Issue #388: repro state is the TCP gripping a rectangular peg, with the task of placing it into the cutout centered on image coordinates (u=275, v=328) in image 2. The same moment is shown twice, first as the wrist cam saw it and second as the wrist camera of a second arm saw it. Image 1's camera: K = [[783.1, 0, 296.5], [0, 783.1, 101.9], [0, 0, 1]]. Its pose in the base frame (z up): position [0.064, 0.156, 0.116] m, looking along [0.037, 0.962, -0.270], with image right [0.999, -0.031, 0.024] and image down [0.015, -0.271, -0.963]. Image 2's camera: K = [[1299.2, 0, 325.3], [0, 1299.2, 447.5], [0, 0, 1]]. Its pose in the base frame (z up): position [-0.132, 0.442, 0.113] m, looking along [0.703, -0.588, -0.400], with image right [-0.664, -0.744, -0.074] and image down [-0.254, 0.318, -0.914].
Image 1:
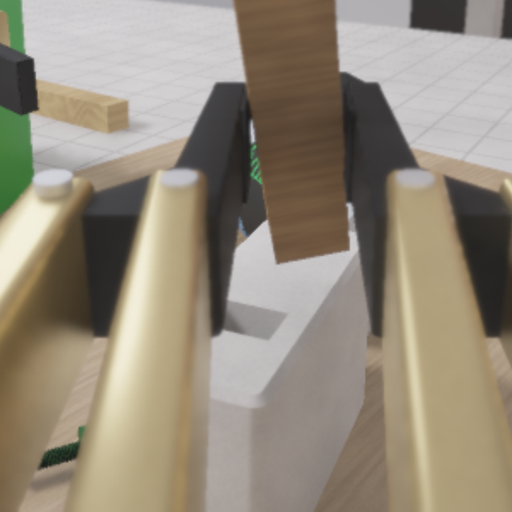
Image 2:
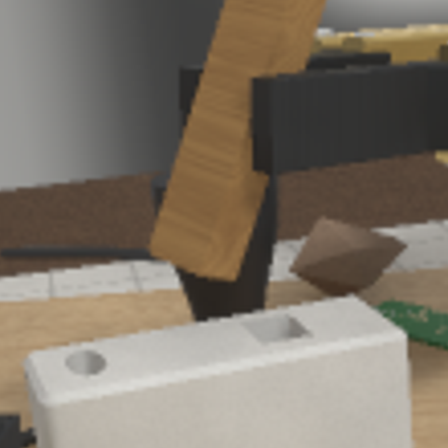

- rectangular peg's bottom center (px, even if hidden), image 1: x=308, y=240
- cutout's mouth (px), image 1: x=243, y=318
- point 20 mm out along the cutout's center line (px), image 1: x=243, y=224
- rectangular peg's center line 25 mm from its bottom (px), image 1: x=299, y=153
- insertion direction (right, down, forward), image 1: [-0.02, 0.96, 0.27]
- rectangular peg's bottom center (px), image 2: x=190, y=268
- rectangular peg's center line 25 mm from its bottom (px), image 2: x=230, y=144
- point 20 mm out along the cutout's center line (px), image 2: x=266, y=228
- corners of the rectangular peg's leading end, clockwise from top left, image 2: x=152, y=255, x=182, y=262, x=228, y=282, x=199, y=275
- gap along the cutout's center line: 12.3 mm
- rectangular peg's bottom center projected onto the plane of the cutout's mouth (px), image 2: x=197, y=328
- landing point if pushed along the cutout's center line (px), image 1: x=307, y=294
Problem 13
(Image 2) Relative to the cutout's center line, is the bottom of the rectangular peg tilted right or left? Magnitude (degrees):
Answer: 24° left
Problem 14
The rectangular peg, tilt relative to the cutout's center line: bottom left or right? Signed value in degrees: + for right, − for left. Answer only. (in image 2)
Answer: -24
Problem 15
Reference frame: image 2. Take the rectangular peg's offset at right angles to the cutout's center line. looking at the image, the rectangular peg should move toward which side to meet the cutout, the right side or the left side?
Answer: the right side
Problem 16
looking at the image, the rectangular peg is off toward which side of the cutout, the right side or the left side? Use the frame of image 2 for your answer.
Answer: the left side
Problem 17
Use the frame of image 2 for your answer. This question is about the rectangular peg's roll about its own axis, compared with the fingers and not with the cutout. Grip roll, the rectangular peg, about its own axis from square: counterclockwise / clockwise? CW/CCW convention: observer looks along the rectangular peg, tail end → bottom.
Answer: counterclockwise
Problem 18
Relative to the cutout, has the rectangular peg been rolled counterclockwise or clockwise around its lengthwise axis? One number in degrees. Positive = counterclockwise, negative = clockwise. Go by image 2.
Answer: +30
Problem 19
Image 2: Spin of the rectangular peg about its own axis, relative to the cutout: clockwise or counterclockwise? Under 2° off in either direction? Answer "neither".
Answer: counterclockwise
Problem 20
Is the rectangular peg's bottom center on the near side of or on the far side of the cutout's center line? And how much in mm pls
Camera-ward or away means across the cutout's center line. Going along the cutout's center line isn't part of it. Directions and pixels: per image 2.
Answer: 4.9 mm to the far side
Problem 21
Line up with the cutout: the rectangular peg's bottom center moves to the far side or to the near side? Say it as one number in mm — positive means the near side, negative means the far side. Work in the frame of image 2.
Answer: +4.9
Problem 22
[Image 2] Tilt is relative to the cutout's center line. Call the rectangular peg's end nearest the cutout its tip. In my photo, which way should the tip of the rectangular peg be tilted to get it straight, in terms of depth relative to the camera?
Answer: Away from the camera
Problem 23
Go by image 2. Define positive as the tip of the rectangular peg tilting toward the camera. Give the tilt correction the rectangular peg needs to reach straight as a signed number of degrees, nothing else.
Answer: -10
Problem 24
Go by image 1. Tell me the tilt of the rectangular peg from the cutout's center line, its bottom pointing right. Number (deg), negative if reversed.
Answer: +6
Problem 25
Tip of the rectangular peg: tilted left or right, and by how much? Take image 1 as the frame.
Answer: Right by 6°
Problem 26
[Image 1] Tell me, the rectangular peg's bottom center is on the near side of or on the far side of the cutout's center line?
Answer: far side
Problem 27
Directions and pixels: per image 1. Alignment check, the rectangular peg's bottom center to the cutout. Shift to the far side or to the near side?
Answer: near side
